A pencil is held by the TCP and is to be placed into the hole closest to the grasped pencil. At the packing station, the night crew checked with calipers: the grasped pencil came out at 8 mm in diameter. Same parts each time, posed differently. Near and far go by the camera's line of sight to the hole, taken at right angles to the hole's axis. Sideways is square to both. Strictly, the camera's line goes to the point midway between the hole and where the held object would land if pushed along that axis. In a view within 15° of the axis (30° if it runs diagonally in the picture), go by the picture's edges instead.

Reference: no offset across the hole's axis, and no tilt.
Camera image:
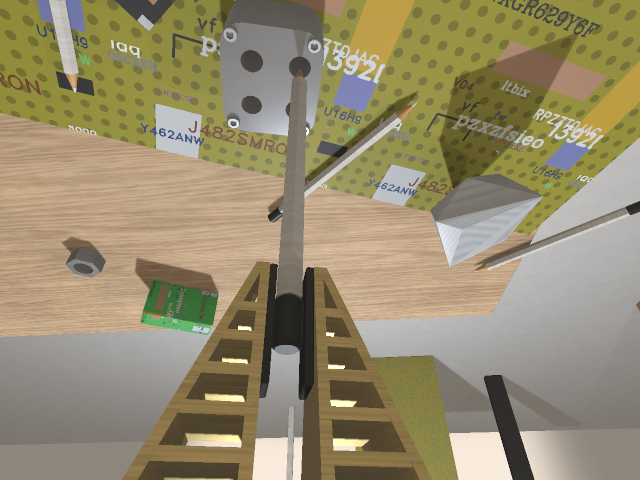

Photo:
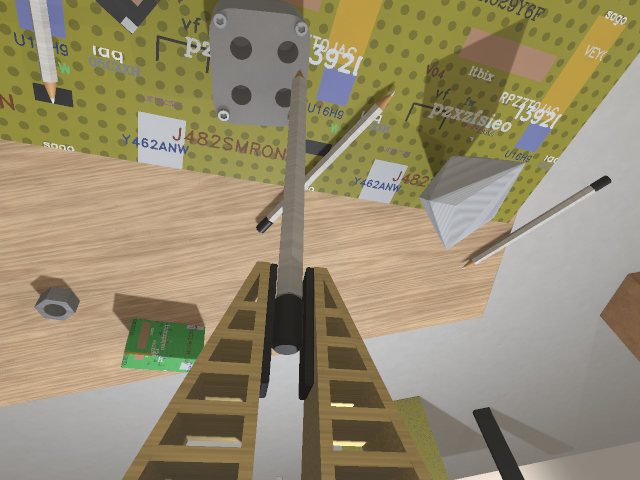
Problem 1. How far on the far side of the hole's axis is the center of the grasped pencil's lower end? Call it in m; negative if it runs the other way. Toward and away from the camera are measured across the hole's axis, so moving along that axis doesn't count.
0.0049

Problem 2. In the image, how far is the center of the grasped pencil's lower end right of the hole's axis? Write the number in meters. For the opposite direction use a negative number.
0.0029

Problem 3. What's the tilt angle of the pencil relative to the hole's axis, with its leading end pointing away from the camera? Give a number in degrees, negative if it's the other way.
-6
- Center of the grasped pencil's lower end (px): x=299, y=69
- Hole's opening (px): x=288, y=52
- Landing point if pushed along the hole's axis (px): x=296, y=59

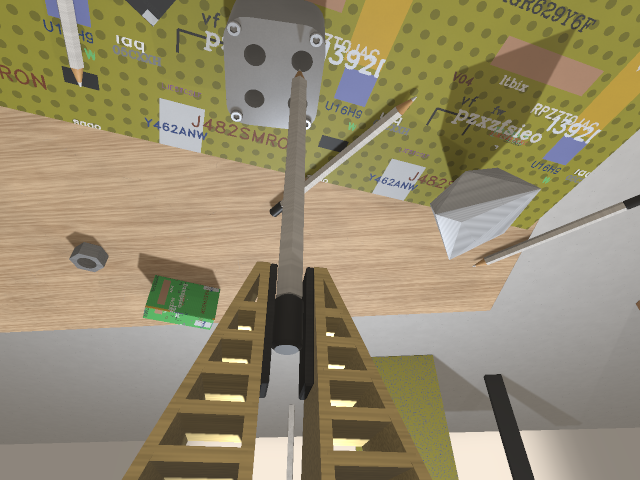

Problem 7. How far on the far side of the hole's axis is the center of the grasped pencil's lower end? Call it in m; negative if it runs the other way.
0.0003

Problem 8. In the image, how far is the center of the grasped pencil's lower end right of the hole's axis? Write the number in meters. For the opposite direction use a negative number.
-0.0010

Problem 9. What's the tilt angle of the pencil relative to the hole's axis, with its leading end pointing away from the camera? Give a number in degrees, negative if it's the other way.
0
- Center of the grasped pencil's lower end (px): x=299, y=69
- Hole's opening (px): x=302, y=61
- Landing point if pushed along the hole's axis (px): x=300, y=61

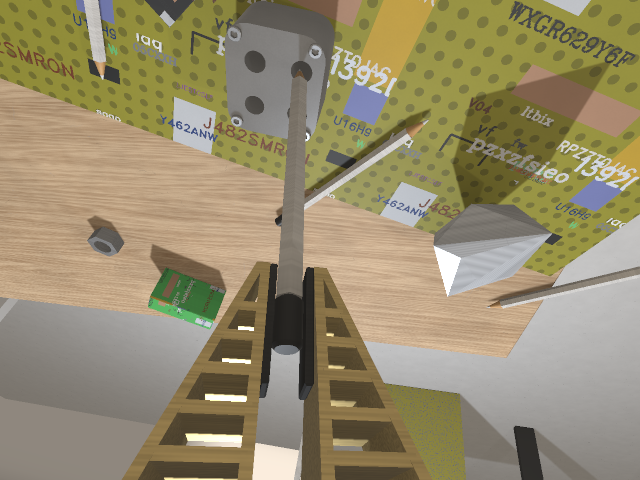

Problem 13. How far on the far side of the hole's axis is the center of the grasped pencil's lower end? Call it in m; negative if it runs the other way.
-0.0009

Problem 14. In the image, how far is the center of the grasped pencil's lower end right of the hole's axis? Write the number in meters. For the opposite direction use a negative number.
-0.0012
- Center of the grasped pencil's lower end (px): x=299, y=69
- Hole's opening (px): x=301, y=72
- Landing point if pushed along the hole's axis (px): x=300, y=69
